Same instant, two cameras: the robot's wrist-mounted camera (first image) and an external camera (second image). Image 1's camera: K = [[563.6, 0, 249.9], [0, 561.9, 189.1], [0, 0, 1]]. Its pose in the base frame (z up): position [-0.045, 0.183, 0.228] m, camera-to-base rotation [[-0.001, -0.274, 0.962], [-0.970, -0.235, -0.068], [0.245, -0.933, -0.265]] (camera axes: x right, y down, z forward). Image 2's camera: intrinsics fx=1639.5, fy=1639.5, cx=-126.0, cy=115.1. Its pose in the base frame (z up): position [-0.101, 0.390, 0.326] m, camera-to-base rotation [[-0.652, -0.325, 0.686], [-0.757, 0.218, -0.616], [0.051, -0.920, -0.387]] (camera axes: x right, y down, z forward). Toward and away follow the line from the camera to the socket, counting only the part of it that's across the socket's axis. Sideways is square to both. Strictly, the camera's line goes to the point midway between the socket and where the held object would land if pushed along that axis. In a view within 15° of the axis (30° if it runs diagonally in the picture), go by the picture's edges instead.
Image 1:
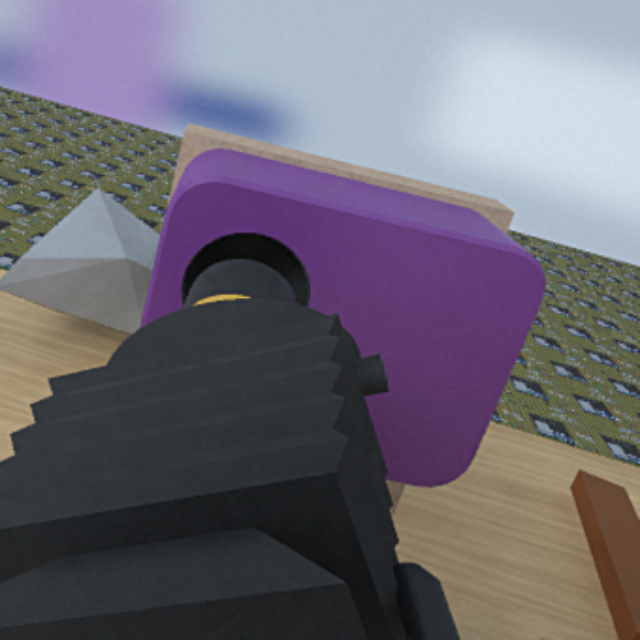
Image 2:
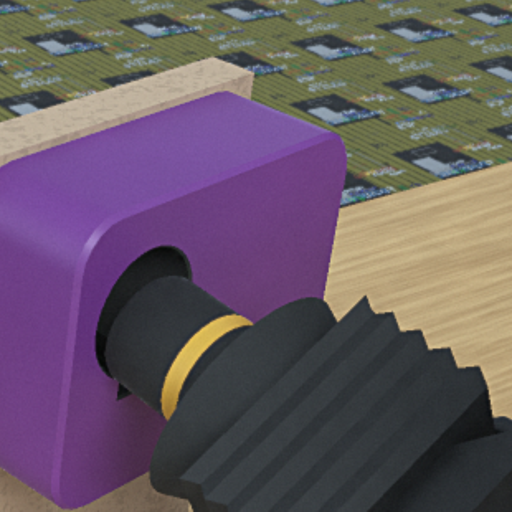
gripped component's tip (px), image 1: (242, 306)
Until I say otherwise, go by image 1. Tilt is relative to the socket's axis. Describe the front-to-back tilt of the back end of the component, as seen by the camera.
Leaning away from the camera
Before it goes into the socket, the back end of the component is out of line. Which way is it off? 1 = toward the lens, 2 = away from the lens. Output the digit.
2
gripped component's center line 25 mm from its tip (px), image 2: (247, 399)
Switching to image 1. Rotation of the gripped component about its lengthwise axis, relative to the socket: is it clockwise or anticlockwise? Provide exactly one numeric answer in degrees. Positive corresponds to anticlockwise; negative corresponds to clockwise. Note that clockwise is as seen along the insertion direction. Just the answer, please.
32
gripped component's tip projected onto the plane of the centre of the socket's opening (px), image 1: (242, 302)
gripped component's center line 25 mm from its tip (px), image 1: (226, 384)
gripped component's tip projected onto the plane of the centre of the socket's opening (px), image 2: (143, 324)
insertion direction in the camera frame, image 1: [0.00, -0.27, 0.96]
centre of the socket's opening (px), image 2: (144, 313)
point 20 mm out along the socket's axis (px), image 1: (245, 343)
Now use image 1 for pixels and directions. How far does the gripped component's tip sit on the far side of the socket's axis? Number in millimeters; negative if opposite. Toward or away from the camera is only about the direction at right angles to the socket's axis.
2
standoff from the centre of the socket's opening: 1 mm
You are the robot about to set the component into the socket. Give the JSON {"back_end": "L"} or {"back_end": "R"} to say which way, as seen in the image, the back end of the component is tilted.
{"back_end": "L"}
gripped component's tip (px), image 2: (149, 327)
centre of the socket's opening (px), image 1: (245, 292)
